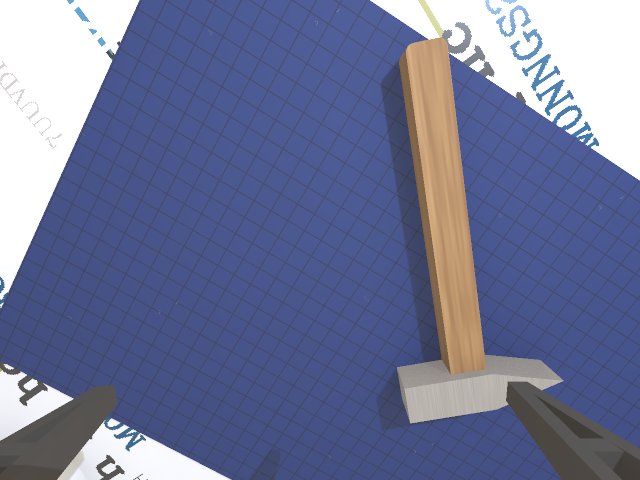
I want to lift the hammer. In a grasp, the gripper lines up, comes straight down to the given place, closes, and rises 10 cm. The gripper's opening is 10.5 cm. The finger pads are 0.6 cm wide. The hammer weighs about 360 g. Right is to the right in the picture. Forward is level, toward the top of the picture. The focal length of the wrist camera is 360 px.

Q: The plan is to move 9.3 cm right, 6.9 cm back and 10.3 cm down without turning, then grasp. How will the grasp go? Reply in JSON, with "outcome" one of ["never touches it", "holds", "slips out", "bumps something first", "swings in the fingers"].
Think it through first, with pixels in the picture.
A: Open fingertips: (387, 395) and (569, 393)
Their height above the table: 2.7 cm
Way in: clear.
Between the pads: nothing. They close 0.3 cm short of it.
Answer: {"outcome": "never touches it"}

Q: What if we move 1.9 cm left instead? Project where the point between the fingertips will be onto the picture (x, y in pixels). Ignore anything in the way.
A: (239, 392)

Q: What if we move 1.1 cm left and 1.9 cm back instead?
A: (270, 452)
